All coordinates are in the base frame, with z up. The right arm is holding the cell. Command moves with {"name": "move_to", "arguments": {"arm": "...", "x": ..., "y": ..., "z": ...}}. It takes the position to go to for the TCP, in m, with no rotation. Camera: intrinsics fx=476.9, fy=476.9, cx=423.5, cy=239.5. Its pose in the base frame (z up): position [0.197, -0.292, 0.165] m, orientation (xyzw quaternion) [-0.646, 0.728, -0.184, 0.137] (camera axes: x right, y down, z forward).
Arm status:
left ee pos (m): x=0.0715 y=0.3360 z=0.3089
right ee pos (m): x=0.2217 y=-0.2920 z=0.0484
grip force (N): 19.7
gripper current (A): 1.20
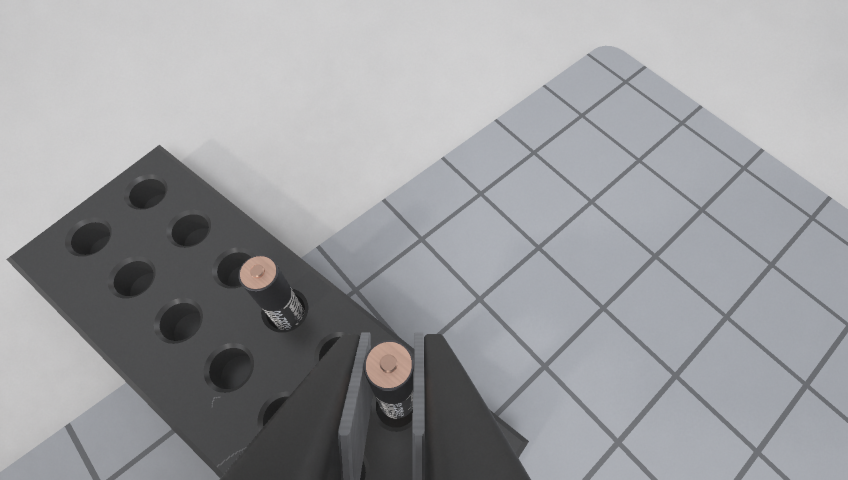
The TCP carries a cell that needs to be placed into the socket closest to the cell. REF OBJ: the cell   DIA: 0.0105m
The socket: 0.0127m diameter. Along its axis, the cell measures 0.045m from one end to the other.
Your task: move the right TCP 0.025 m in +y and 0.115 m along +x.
{"name": "move_to", "arguments": {"arm": "right", "x": 0.3367, "y": -0.2670, "z": 0.0484}}
